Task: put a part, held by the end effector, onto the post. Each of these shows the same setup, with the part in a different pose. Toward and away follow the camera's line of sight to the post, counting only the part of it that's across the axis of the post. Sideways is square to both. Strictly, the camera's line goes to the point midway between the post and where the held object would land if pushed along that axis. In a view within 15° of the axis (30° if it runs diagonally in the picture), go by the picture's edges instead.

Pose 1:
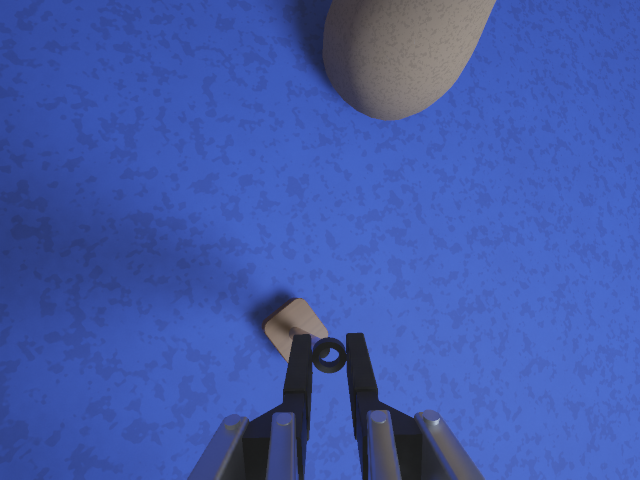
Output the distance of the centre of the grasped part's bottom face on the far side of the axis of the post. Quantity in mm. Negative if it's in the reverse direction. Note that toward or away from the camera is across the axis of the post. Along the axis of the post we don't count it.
+1.8
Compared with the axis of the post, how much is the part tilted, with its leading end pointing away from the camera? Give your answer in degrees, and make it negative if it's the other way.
+4
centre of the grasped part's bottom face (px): (329, 352)
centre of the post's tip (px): (321, 349)
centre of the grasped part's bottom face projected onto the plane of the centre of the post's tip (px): (325, 350)
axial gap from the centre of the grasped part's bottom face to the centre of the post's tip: 6.1 mm

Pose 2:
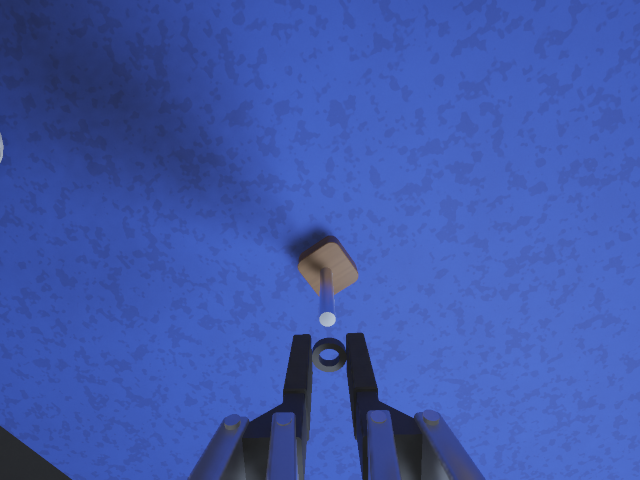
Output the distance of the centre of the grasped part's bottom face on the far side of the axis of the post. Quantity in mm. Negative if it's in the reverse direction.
+3.8
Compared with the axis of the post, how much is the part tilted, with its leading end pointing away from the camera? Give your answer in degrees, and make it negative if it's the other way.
0
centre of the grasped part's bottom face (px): (329, 351)
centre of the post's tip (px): (327, 319)
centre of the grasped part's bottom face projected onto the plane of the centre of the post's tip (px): (328, 325)
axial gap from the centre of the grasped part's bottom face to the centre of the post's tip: 22.0 mm

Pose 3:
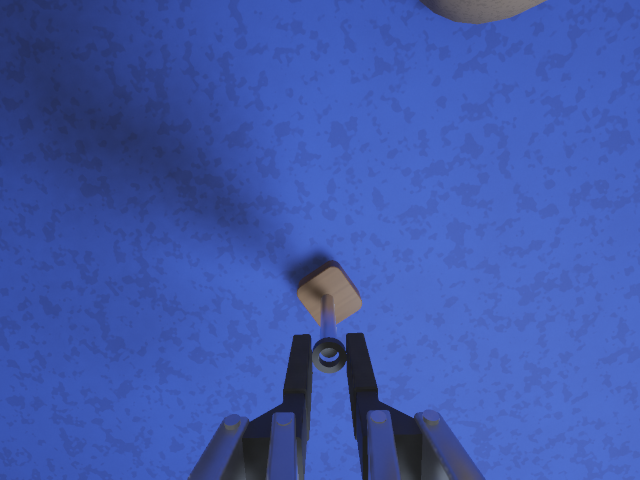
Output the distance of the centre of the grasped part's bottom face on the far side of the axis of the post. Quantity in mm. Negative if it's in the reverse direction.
0.0
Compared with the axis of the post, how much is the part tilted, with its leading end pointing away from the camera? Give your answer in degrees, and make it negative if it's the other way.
0
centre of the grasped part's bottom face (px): (329, 352)
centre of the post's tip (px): (328, 349)
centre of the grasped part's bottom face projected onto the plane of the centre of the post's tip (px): (328, 349)
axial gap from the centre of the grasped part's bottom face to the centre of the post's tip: 2.5 mm

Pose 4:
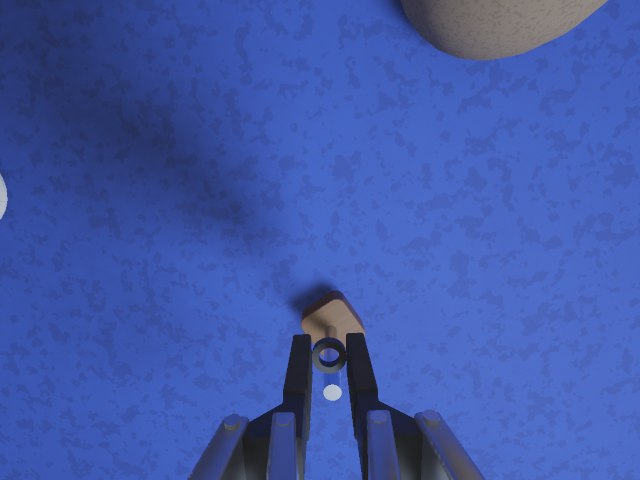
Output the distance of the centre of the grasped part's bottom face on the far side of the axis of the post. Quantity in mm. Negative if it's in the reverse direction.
-21.7
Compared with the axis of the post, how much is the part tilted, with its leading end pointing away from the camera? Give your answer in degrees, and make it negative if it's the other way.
0
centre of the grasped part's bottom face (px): (329, 352)
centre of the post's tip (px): (332, 392)
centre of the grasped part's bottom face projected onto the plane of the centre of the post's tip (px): (329, 352)
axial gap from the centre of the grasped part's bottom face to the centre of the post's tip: 0.2 mm

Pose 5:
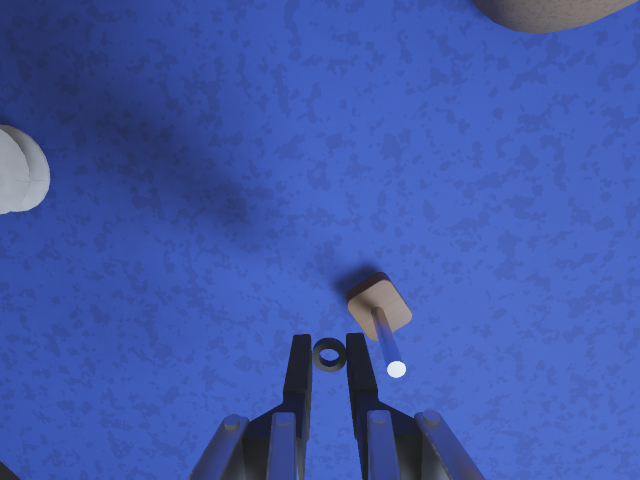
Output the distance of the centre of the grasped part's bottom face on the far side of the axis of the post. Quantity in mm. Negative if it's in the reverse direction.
-15.8
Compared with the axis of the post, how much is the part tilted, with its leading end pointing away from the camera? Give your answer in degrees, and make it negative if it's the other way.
-3
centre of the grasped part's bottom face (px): (329, 351)
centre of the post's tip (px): (396, 369)
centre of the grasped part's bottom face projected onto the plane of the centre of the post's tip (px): (329, 349)
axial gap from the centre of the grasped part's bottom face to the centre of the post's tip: 1.7 mm

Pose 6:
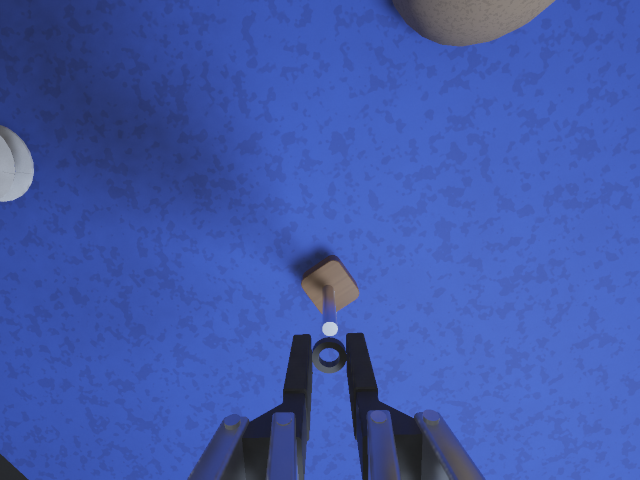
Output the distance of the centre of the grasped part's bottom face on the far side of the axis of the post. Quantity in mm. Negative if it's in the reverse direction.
-2.8
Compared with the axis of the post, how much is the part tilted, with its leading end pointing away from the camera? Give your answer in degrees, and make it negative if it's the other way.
0
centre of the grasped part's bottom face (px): (329, 352)
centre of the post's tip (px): (330, 328)
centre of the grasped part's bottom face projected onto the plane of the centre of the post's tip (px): (328, 324)
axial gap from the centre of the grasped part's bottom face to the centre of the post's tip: 29.0 mm

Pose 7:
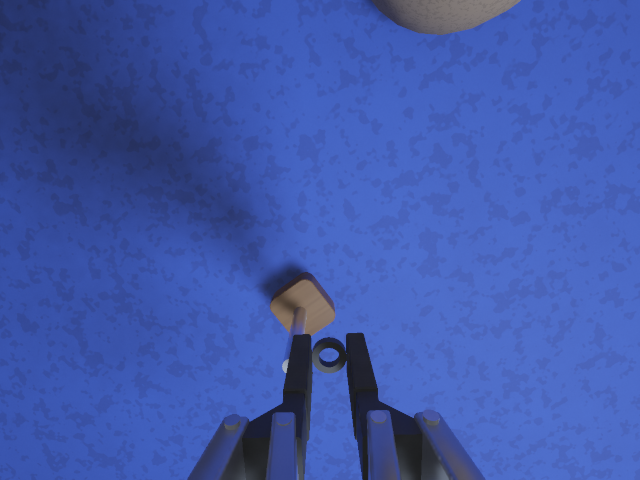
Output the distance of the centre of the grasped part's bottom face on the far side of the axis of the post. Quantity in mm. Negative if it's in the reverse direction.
-9.8
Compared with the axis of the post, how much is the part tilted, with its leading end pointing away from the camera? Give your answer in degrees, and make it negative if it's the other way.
0
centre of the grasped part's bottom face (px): (329, 352)
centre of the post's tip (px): (291, 366)
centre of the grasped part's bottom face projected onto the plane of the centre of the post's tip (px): (329, 351)
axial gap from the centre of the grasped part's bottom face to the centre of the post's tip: 1.2 mm

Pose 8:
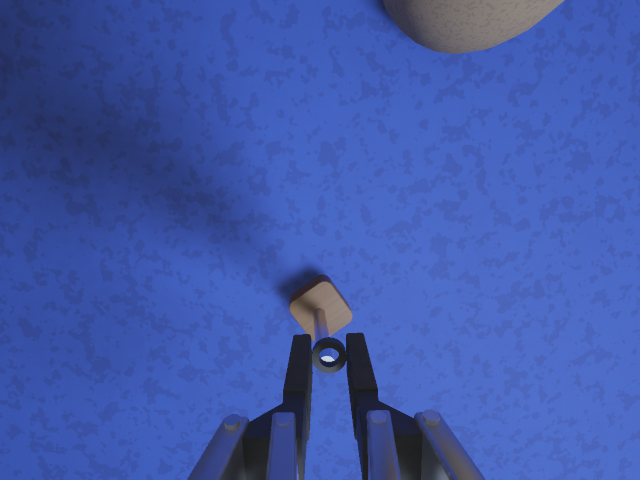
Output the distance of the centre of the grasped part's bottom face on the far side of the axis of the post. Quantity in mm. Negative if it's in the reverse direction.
-9.6
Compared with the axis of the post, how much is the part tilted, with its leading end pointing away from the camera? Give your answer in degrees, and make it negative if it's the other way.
-1
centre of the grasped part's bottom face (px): (329, 352)
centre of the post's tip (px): (326, 364)
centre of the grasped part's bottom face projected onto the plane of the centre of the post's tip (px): (327, 345)
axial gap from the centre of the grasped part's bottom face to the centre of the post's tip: 6.2 mm
